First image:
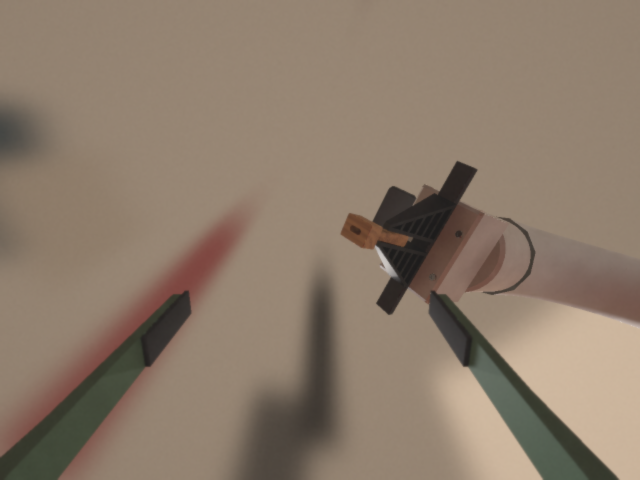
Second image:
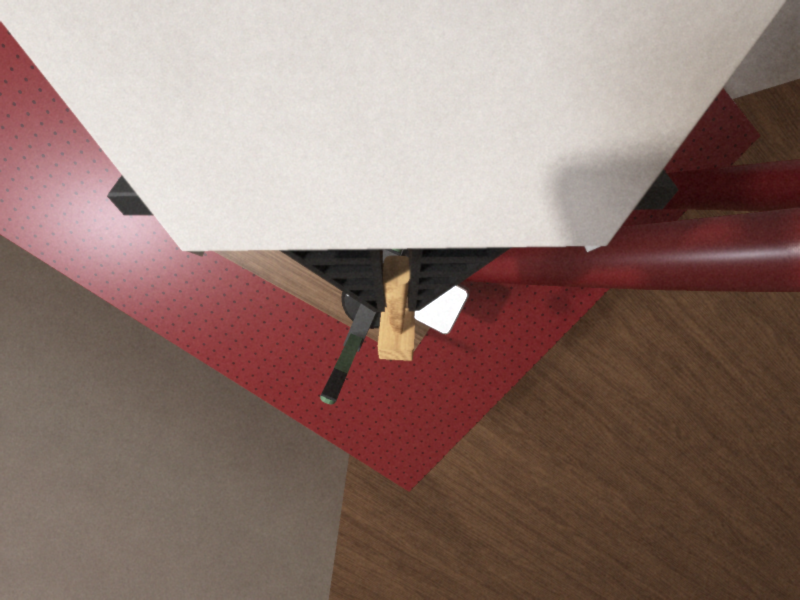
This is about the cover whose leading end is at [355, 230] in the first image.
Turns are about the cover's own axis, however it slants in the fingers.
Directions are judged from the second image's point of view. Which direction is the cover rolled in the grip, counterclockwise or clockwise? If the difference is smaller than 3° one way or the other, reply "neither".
clockwise
